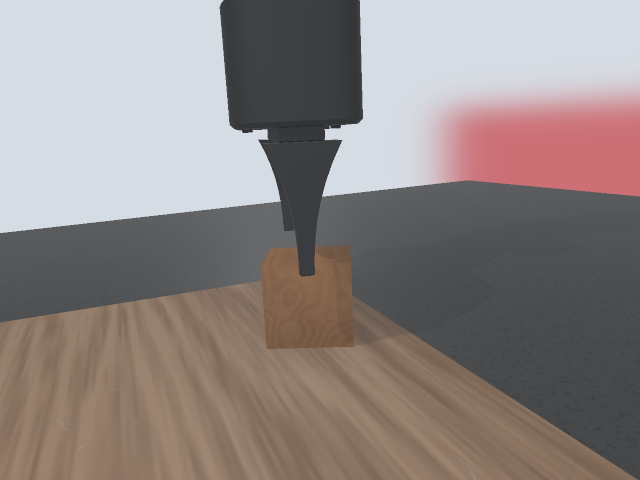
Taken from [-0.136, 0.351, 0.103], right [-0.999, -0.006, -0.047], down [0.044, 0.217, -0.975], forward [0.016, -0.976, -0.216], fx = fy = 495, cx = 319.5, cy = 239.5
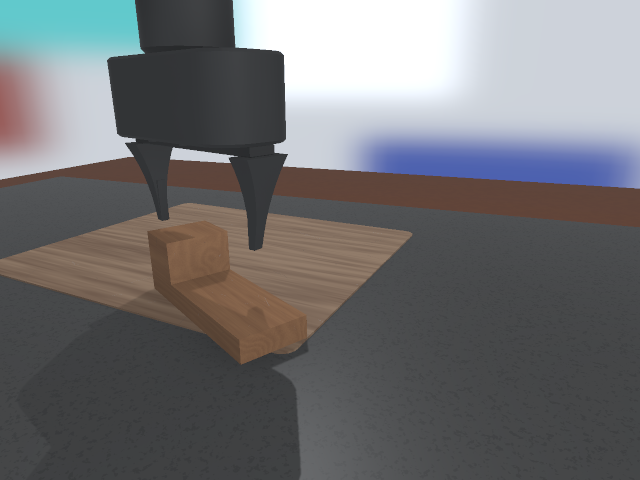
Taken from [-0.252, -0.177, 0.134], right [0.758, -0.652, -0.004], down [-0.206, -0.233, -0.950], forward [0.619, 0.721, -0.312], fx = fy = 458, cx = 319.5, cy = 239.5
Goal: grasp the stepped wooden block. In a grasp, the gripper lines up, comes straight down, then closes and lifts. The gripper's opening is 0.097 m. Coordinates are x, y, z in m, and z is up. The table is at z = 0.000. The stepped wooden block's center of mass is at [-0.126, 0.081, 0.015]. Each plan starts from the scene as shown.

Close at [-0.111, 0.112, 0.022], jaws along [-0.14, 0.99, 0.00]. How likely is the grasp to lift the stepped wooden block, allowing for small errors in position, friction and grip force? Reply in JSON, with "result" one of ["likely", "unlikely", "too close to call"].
{"result": "likely"}

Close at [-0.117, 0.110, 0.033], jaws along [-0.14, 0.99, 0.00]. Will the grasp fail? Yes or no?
No

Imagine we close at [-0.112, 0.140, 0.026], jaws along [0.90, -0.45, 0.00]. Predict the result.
The fingers miss it, and close on air.

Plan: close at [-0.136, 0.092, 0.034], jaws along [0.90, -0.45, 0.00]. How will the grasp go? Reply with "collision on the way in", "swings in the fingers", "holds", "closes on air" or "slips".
slips

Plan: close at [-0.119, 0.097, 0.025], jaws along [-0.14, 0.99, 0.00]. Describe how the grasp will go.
It's held firmly, and lifts cleanly.

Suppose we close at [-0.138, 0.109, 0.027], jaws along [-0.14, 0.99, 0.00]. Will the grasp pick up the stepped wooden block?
Yes

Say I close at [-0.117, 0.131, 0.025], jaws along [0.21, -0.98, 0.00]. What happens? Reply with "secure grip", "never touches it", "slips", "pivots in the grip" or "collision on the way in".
secure grip

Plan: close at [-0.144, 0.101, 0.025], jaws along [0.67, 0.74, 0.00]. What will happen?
It slips out as the fingers close.

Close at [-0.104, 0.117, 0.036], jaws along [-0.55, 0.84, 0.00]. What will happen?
It slips out as the fingers close.

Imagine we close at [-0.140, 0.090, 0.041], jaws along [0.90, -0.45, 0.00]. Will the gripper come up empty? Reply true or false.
true

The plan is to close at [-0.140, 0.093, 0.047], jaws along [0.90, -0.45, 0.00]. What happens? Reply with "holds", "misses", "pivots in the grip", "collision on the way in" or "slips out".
misses
